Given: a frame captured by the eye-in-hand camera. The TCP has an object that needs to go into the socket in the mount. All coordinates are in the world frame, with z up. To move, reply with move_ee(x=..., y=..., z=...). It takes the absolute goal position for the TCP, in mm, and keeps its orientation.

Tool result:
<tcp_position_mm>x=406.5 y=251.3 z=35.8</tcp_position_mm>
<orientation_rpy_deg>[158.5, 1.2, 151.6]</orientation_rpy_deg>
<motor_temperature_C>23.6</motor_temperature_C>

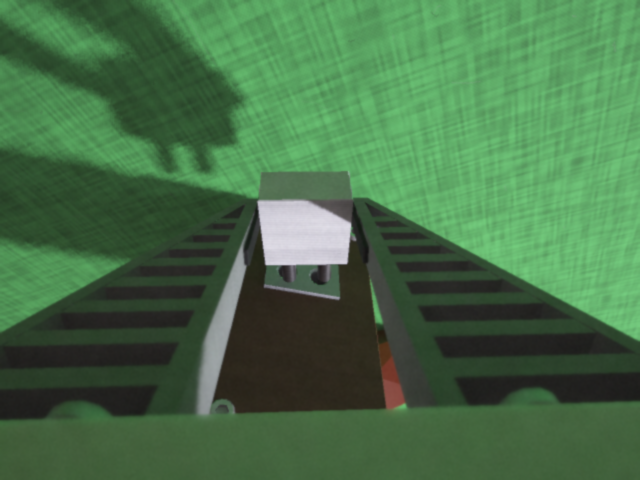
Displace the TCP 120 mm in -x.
move_ee(x=286.5, y=251.3, z=35.8)
